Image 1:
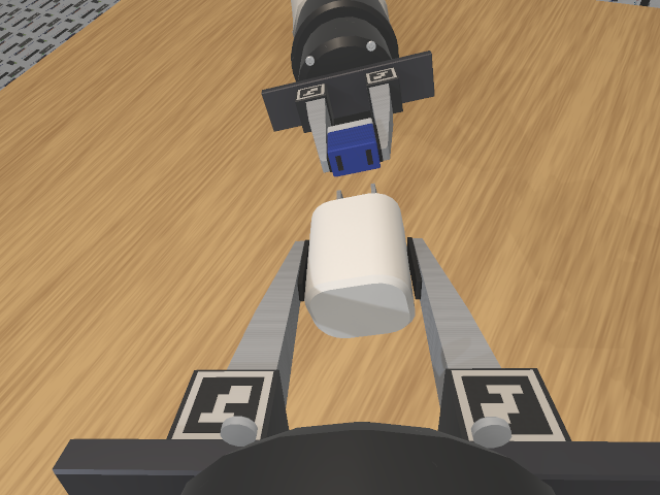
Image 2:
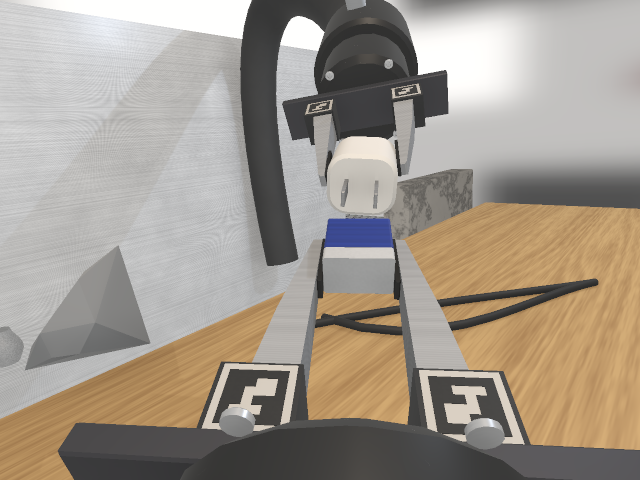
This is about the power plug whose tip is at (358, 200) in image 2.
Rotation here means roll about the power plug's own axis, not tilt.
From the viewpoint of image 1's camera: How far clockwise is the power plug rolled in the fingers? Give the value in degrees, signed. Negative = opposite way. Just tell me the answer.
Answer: -12
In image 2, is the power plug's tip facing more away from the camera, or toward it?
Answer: toward
